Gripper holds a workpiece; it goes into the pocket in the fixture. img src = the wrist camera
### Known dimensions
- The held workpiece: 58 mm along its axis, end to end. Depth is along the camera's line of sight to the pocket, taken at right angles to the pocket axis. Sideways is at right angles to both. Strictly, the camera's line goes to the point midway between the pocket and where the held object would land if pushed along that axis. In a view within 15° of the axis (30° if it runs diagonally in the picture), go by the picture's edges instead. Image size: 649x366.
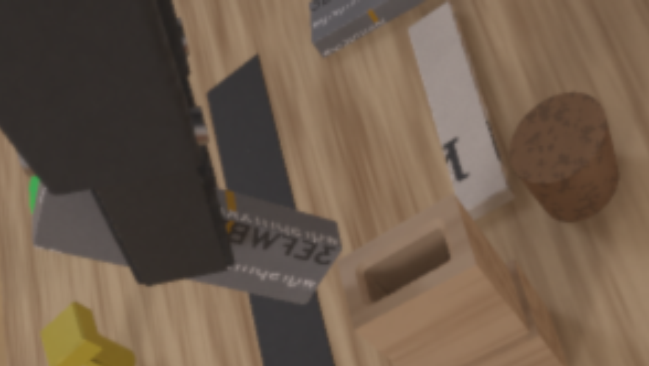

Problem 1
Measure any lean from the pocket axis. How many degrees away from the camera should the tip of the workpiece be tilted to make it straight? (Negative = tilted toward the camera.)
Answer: 15.9°
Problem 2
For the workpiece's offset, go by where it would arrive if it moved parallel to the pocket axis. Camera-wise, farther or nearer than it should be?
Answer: Farther
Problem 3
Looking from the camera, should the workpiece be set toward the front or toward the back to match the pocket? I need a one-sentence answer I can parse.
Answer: It should be set toward the front.
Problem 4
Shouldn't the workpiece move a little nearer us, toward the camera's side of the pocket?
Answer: Yes
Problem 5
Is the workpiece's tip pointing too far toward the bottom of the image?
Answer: No
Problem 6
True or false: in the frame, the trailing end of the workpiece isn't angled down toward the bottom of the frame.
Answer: False
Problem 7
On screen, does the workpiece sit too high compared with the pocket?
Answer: No
